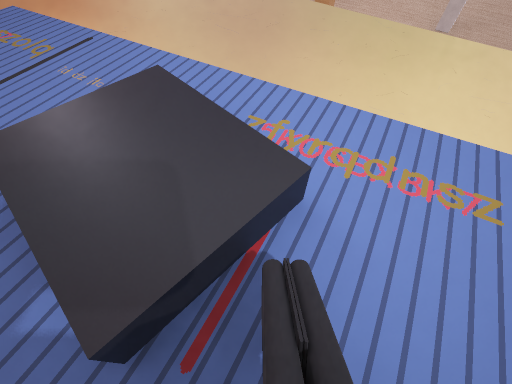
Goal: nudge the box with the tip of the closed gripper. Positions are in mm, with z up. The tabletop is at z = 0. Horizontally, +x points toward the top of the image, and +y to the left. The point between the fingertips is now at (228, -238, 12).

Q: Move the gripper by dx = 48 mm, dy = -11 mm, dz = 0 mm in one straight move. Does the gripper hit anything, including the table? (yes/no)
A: yes

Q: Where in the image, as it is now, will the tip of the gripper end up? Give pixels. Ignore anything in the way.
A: (301, 178)

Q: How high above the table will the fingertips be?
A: 12 mm
